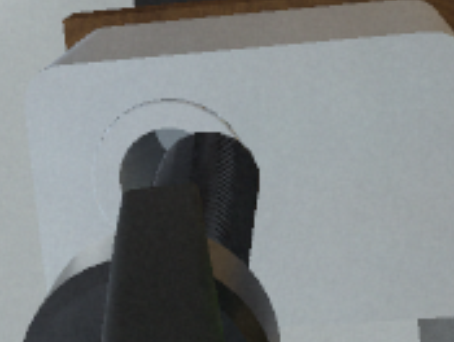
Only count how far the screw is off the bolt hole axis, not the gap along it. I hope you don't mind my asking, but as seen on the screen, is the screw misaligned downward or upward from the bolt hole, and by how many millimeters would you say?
Upward, 4.3 mm
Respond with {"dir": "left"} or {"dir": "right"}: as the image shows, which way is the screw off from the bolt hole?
{"dir": "right"}
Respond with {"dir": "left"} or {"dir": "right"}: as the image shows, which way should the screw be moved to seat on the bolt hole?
{"dir": "left"}
